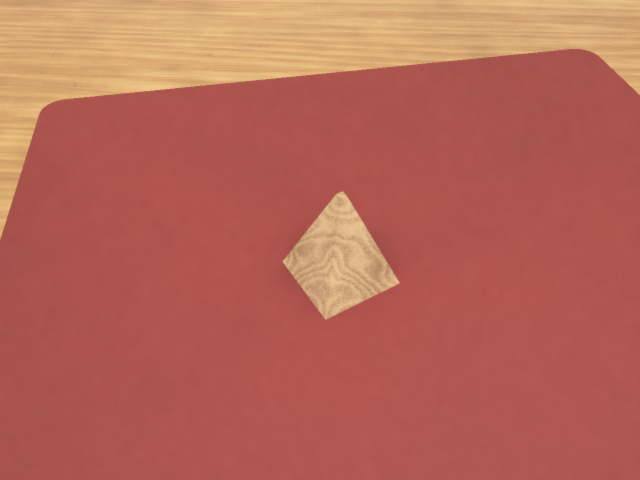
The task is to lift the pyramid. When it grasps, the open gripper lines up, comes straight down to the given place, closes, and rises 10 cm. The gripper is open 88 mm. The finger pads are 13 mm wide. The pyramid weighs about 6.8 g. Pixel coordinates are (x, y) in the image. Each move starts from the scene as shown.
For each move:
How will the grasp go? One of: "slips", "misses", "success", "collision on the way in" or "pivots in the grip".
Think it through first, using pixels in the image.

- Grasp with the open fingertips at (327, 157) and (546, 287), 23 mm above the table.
Way in: clear.
Between the pads: nothing. They close 9 mm to the side of it.
Answer: misses

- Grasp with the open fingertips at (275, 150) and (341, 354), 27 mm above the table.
Way in: clear.
Between the pads: nothing. They close 2 mm to the side of it.
Answer: misses
